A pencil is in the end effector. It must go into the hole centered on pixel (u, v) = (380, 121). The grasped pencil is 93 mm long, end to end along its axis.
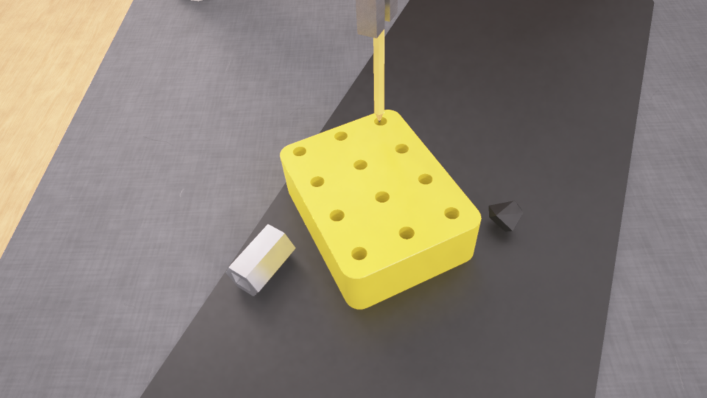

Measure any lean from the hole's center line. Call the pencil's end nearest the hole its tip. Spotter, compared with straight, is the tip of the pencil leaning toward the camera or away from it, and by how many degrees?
Toward the camera, 2°
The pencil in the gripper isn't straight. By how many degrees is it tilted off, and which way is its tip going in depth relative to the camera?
2°, tip toward the camera
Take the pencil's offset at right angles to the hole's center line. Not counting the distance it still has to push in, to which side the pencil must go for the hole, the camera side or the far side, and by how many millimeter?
To the far side, 12.5 mm.
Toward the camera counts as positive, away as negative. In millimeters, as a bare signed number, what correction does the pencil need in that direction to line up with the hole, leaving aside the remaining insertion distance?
-12.5
